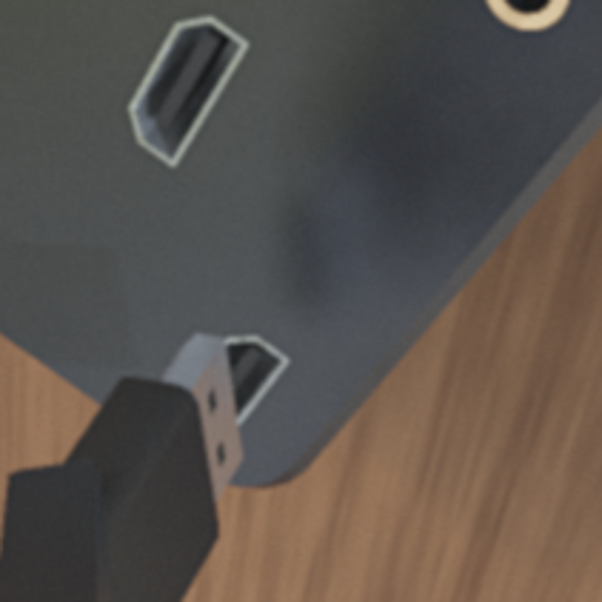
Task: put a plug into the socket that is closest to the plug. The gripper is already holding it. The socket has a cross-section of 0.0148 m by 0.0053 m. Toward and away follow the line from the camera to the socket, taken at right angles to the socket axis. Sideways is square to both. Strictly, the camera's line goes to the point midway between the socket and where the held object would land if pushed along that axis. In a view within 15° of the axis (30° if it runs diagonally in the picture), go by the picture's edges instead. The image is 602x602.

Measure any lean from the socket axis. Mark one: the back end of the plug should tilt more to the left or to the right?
left
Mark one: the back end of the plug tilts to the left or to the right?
right
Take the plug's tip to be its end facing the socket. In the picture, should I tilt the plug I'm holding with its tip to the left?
No
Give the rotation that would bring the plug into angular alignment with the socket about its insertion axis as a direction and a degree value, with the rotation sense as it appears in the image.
clockwise 34 deg
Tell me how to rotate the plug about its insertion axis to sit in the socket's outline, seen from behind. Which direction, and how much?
Clockwise, 34 degrees
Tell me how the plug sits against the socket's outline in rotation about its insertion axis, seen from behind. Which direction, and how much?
Counterclockwise, 34 degrees
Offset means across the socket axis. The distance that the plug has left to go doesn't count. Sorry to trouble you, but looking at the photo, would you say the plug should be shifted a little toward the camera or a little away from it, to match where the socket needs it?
away
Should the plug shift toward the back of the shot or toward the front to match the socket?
Toward the back
